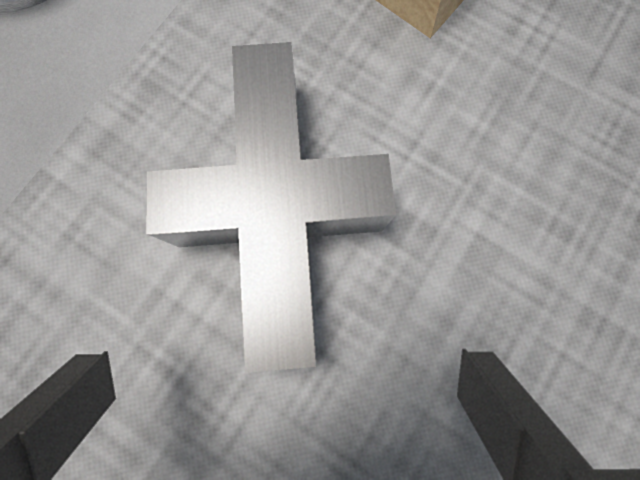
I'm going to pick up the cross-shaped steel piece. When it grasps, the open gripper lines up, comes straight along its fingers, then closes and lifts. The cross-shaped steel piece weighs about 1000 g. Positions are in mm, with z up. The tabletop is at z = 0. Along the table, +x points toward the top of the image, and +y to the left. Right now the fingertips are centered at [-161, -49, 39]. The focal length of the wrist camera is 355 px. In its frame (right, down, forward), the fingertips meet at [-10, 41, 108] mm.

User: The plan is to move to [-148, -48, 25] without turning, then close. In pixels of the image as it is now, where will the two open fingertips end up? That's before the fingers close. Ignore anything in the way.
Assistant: [136, 326] and [437, 324]

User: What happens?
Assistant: It swings in the fingers, since they grip too far from its center of mass.

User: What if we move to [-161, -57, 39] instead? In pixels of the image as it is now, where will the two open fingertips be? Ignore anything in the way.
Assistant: [139, 375] and [485, 372]

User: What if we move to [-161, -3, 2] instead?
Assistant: [53, 357] and [312, 355]

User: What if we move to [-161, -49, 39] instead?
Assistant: [113, 374] and [458, 372]

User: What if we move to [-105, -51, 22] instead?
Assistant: [161, 211] and [437, 210]

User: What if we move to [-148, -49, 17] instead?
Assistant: [151, 327] and [432, 325]
